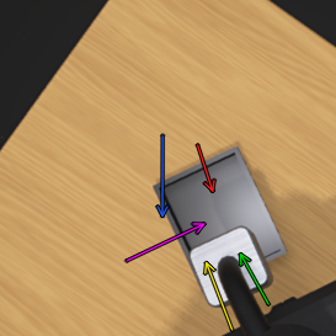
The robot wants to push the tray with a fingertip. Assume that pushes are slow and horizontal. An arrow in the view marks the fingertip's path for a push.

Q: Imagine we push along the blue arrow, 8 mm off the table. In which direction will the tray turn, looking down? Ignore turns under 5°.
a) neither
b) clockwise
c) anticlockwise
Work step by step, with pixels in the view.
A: The push goes from (162, 135) to (162, 216).
In the view, it goes mostly down.
The center of mass is at (221, 218).
The push's line passes left of the center of mass.
Pushing down, left of the center of mass, turns it counterclockwise.
Answer: c
